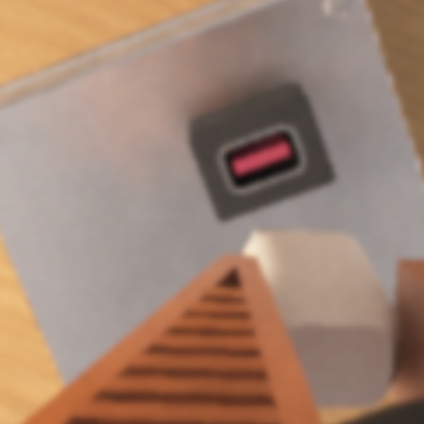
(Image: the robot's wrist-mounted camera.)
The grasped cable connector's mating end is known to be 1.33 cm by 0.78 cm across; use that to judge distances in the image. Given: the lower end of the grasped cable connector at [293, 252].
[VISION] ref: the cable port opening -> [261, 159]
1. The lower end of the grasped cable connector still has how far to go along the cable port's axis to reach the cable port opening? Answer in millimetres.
Can't tell exactly from nearly end-on: about 35 to 59 mm. A look from the side would settle it.
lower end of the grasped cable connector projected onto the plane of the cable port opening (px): [270, 186]

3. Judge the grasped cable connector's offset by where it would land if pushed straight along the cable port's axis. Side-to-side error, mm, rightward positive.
1.8 mm
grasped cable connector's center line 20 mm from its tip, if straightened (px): [308, 294]
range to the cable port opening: 22.9 cm
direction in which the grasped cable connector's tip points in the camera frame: [0.07, -0.28, 0.96]
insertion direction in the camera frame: [0.07, -0.28, 0.96]
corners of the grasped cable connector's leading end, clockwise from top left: [252, 227], [338, 229], [335, 277], [249, 275]

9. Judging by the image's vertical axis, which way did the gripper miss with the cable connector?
Down

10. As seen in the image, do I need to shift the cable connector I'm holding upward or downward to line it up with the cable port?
upward

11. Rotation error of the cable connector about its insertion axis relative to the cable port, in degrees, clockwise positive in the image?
+22

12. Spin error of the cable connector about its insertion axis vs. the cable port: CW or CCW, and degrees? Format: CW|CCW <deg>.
CW 22
